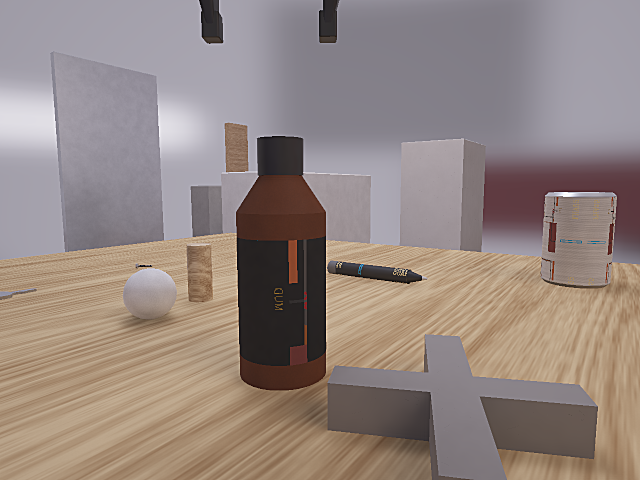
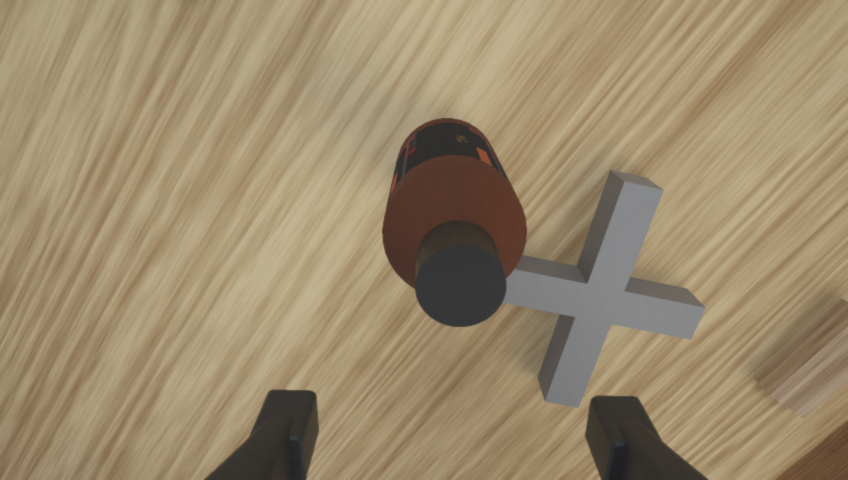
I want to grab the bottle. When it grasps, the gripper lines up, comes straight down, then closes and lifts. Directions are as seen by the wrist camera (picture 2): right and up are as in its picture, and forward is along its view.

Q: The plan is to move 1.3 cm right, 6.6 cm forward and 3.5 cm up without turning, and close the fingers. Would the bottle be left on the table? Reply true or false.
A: false

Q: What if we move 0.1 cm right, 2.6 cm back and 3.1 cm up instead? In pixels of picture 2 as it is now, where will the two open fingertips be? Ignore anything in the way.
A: [293, 275] and [637, 281]
